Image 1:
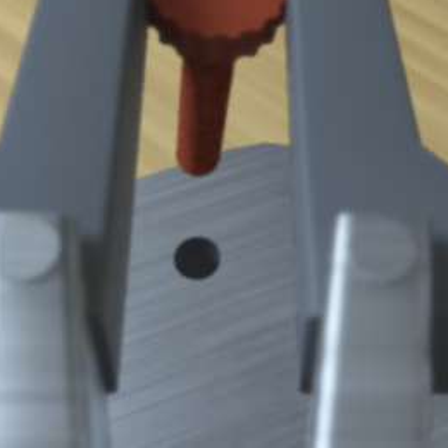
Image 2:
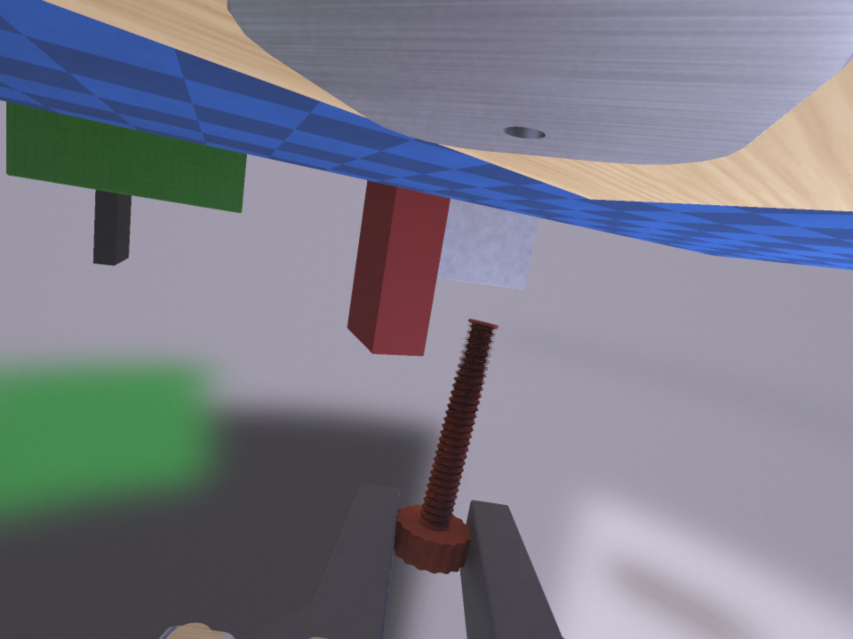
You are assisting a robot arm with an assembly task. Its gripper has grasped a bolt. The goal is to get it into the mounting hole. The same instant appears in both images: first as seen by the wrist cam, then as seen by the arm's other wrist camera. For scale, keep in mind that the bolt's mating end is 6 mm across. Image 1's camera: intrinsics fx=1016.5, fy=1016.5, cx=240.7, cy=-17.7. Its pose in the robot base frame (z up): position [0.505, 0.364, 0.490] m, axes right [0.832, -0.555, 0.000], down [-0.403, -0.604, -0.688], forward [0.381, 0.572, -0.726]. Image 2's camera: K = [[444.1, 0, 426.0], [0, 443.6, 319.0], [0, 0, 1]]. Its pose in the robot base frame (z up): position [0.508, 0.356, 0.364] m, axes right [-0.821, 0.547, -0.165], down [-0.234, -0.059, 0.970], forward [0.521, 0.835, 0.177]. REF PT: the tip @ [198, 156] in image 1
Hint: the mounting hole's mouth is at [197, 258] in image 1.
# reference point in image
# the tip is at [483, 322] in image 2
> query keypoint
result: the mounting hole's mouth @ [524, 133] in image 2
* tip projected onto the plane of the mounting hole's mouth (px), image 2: [521, 126]
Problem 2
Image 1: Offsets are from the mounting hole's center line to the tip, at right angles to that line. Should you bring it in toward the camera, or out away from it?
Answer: Out away from it
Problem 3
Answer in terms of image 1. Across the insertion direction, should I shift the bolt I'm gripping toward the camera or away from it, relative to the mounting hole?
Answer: I should shift it away from the camera.
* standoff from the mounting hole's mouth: 34 mm
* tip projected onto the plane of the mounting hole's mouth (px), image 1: [204, 280]
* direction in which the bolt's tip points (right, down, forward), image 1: [-0.08, 0.55, 0.83]
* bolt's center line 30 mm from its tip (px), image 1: [210, 42]
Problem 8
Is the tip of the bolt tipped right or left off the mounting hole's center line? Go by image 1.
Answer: left
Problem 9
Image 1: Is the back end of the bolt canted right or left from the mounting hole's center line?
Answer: right
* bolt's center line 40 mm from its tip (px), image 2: [431, 533]
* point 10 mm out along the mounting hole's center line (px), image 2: [512, 190]
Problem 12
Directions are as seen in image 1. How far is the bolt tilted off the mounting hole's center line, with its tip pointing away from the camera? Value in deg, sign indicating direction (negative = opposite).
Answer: 10
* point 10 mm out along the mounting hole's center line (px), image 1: [195, 225]
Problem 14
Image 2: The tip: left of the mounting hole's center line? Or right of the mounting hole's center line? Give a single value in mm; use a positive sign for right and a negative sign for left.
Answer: -1
